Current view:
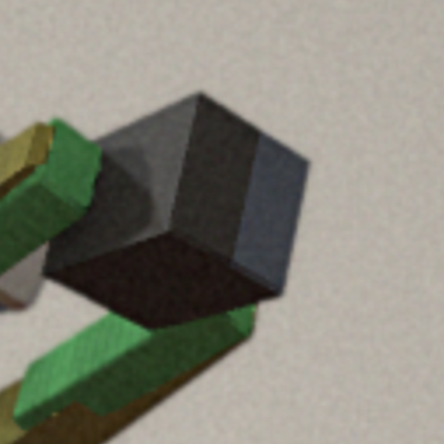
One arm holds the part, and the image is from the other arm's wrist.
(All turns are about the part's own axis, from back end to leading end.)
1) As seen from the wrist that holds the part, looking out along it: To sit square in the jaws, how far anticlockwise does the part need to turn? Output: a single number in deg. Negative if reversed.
9
